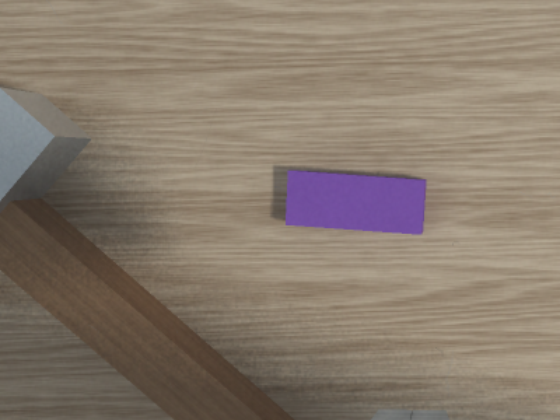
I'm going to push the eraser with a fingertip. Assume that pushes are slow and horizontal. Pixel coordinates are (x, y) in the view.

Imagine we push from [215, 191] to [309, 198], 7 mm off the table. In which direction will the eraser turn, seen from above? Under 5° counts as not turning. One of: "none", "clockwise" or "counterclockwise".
none
